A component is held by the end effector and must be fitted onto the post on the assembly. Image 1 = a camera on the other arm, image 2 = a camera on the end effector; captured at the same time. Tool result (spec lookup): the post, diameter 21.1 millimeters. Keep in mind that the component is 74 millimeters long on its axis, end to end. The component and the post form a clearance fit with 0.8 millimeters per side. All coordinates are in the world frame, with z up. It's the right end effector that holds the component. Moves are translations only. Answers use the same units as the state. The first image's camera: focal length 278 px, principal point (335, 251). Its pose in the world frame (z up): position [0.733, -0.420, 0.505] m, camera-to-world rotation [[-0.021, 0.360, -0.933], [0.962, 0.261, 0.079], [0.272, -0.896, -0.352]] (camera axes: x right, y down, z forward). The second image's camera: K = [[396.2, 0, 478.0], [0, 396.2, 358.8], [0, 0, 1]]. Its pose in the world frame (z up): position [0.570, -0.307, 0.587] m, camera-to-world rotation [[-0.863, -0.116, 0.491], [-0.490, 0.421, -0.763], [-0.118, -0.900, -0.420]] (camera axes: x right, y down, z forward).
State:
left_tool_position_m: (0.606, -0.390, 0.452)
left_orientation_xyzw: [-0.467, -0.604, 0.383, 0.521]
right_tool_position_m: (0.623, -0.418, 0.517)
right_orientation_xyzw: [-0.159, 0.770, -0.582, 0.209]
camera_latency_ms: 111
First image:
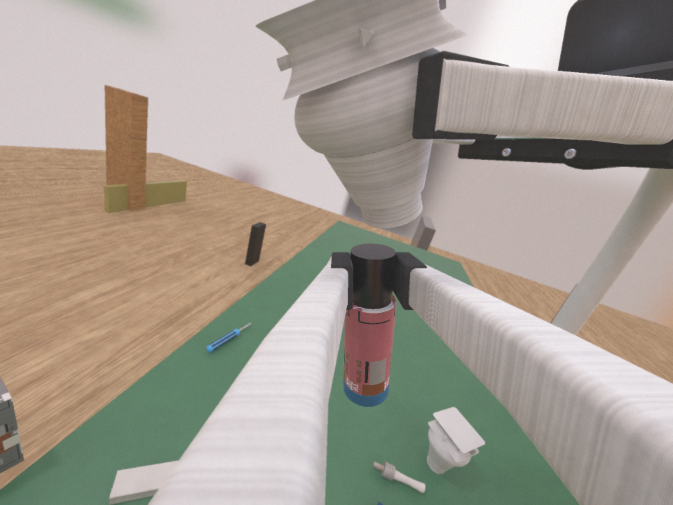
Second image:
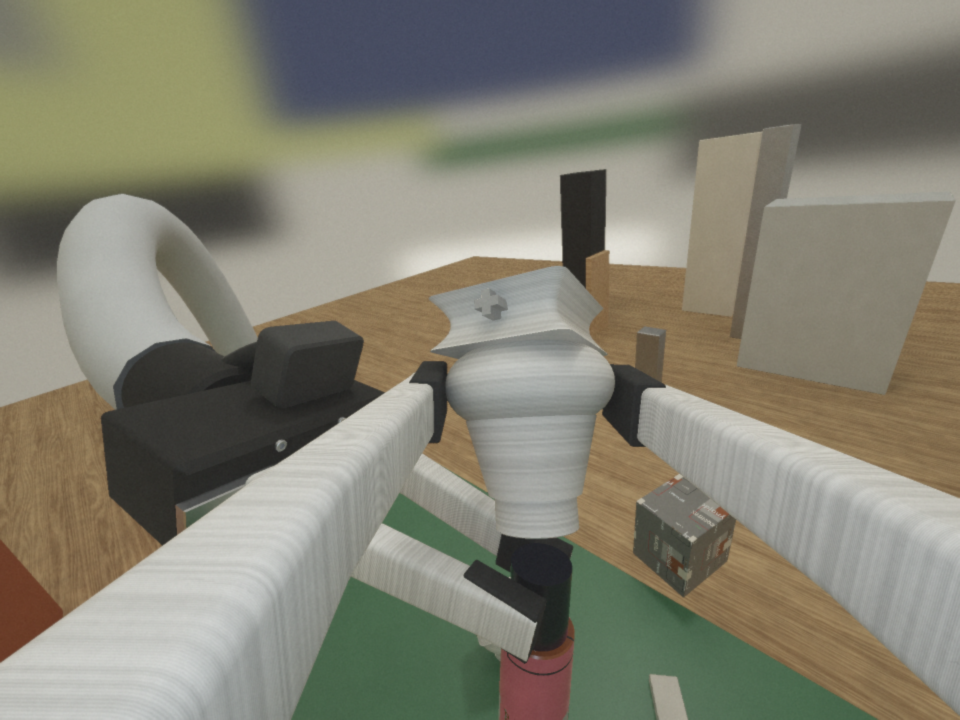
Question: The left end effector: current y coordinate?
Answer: -0.390 m
